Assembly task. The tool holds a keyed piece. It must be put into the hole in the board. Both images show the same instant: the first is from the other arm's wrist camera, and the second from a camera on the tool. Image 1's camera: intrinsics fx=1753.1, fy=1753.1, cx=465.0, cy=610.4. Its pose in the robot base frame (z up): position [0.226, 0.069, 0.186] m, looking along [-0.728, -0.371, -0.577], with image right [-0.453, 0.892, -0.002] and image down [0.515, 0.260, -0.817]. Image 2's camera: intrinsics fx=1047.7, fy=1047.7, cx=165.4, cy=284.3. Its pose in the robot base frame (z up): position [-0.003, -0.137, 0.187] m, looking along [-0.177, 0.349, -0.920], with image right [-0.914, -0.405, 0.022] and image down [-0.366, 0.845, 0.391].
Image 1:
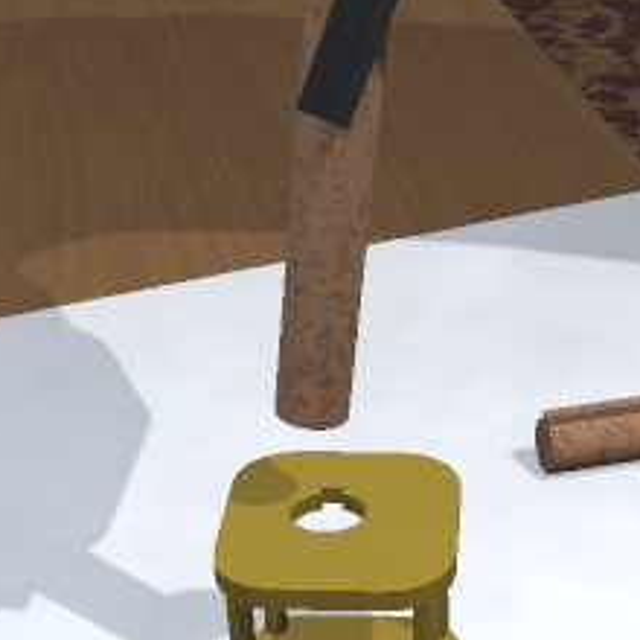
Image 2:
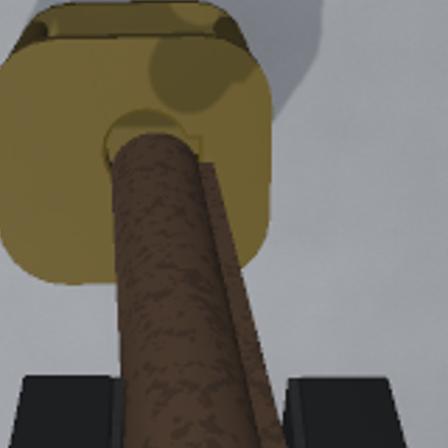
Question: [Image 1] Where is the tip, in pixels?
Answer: (311, 412)
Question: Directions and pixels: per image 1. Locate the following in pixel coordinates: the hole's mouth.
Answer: (327, 509)
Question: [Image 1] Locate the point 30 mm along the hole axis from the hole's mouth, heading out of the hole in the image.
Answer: (320, 374)
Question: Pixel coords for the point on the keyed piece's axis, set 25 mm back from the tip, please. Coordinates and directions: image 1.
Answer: (322, 291)
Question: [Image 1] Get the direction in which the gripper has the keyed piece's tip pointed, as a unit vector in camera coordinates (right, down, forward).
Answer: [-0.13, 0.83, 0.54]
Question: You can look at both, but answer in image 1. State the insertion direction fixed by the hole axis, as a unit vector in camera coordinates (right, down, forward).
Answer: [0.00, 0.82, 0.58]
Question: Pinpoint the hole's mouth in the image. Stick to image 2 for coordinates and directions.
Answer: (146, 151)
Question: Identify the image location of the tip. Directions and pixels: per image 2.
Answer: (155, 173)
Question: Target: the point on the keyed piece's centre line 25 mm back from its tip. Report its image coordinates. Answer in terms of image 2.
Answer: (164, 246)
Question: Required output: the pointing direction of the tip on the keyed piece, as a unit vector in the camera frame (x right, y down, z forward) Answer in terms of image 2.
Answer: [-0.06, -0.50, 0.86]
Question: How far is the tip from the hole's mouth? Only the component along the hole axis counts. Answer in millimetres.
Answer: 21.0 mm
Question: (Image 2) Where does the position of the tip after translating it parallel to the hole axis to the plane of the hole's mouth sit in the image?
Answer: (153, 139)
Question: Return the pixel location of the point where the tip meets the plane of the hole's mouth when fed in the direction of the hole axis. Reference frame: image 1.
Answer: (317, 505)
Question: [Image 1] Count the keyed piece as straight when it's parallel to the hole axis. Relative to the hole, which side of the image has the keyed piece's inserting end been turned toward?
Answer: Left
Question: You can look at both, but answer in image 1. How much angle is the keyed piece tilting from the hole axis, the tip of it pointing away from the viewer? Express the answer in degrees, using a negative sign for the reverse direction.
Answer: -1
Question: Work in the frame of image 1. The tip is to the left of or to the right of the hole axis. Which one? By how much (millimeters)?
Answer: 2.0 mm left
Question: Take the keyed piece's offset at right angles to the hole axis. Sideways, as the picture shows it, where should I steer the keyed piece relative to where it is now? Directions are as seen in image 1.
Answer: Further right
